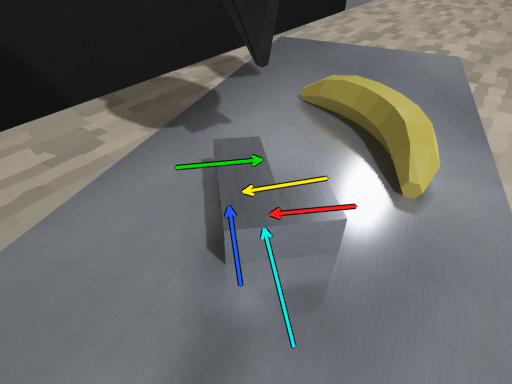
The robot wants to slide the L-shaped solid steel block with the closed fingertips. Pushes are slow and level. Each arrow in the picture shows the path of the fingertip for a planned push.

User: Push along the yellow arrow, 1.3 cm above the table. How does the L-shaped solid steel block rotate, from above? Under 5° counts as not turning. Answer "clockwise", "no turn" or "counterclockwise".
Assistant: counterclockwise
